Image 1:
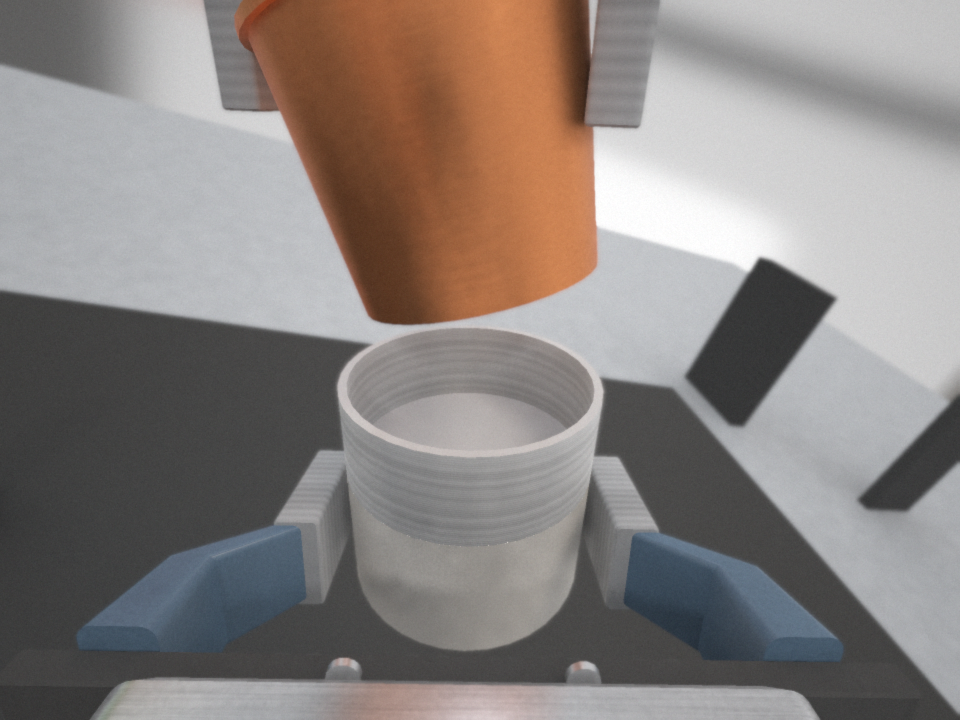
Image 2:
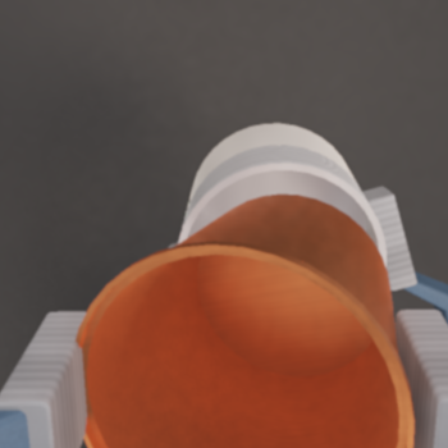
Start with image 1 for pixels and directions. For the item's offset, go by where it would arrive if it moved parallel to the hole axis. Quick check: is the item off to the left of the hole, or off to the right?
It's off to the right.
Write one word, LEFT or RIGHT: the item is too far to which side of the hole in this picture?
RIGHT
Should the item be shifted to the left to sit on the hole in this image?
Yes
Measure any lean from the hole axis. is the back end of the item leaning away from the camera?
yes
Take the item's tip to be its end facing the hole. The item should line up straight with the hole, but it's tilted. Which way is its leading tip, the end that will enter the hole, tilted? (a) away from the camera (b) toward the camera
b
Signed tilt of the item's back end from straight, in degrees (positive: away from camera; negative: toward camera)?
+5°
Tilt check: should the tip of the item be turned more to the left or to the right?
left
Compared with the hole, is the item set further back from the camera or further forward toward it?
Further back
